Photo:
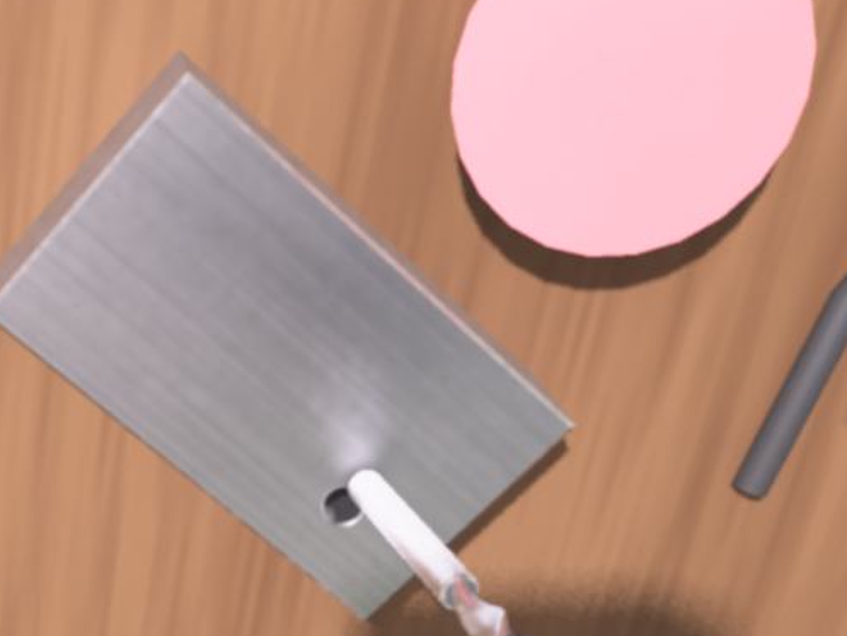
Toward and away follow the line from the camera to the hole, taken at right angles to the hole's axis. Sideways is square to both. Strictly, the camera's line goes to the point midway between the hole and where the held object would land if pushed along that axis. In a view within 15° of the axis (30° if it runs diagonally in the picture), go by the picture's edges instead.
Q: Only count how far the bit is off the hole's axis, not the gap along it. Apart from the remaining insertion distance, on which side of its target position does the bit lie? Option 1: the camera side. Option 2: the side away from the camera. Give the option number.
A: 1
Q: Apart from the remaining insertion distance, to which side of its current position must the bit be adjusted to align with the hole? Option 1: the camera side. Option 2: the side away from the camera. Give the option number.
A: 2
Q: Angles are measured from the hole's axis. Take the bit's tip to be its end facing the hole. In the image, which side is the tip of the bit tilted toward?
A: Left
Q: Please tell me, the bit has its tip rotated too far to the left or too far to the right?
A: Too far to the left.
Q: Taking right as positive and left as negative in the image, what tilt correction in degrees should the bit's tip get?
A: 9.4°
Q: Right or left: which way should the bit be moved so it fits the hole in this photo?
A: left
